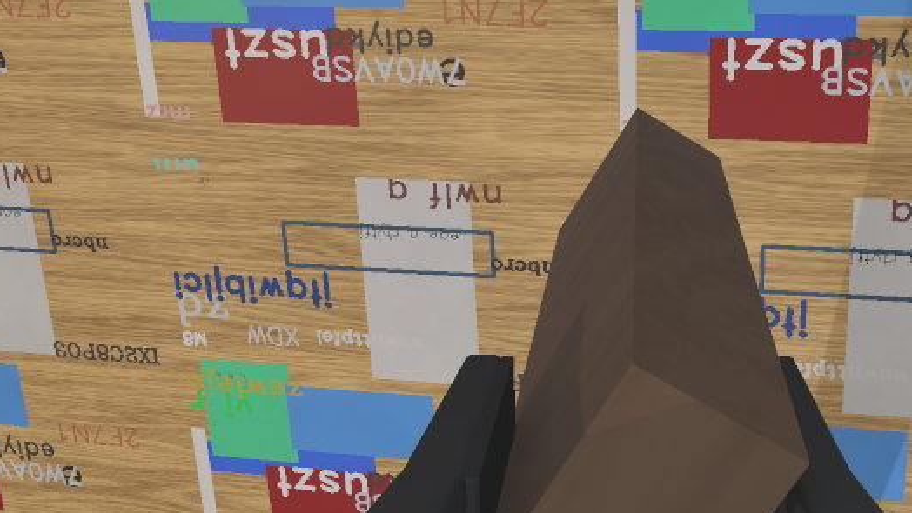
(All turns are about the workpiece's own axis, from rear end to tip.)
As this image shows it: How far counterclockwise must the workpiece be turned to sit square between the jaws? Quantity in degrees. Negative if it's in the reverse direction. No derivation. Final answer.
31

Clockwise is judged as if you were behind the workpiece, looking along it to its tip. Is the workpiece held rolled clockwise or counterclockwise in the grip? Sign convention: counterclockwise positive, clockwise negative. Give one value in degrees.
-31
